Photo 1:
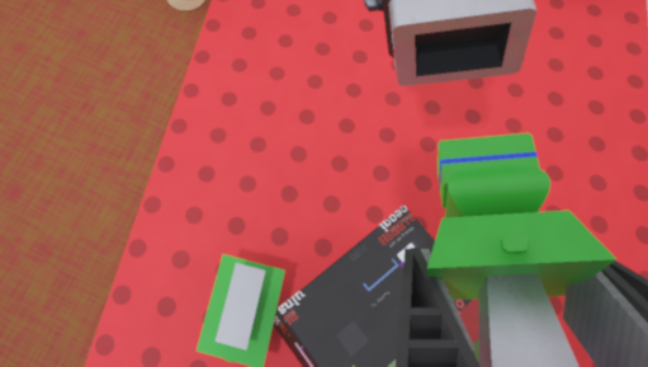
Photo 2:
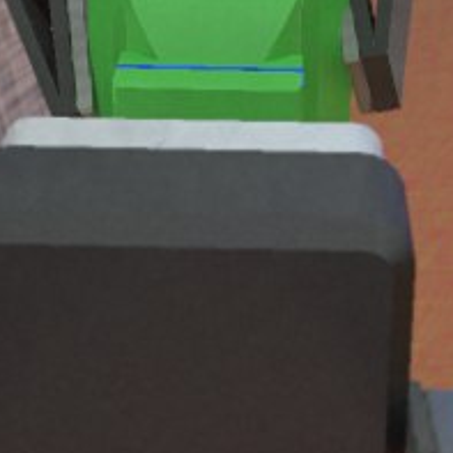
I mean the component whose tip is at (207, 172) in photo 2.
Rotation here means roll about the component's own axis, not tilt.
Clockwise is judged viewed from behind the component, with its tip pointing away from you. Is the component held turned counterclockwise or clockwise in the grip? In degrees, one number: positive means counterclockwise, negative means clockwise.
+13

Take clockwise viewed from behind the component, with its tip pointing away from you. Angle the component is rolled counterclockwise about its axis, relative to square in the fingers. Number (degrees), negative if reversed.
+13

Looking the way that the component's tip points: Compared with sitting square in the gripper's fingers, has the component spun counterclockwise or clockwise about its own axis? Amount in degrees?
13 deg counterclockwise

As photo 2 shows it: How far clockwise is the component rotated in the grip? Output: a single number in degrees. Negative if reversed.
+13
